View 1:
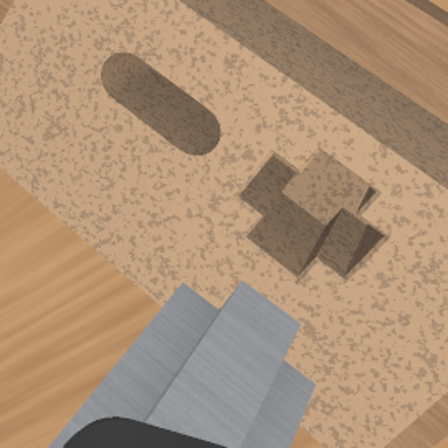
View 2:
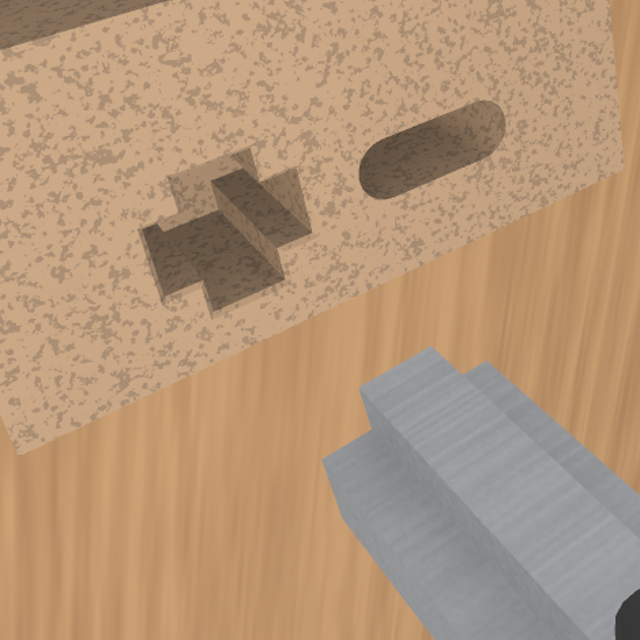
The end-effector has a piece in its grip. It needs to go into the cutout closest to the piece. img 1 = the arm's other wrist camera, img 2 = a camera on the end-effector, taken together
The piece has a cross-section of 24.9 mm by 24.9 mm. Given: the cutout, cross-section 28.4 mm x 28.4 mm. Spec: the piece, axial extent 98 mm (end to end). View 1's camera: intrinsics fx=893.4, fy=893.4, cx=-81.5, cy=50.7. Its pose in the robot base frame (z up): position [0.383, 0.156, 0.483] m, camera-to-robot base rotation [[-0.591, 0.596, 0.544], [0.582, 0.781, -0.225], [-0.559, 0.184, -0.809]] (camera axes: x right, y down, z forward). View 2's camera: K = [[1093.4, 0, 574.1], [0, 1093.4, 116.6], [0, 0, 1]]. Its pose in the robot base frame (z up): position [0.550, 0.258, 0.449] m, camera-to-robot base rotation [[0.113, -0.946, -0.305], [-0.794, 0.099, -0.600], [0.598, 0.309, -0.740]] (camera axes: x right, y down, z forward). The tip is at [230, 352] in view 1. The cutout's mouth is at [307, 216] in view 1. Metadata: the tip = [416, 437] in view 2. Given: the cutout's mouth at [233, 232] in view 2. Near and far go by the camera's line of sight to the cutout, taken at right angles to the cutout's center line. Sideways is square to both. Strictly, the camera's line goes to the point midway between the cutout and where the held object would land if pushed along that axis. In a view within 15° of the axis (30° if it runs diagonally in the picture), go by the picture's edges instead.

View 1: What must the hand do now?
Turn the piece 3° clockwise, as seen from its tail end. Then guide it straight in.
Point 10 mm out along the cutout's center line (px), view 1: [298, 231]
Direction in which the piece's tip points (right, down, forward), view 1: [0.56, -0.18, 0.81]
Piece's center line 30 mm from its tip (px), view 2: [547, 578]
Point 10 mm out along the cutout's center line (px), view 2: [254, 255]
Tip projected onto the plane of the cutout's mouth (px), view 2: [229, 237]
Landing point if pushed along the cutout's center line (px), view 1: [312, 217]

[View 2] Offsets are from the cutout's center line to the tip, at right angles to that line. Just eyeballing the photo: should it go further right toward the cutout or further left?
It should go further right.
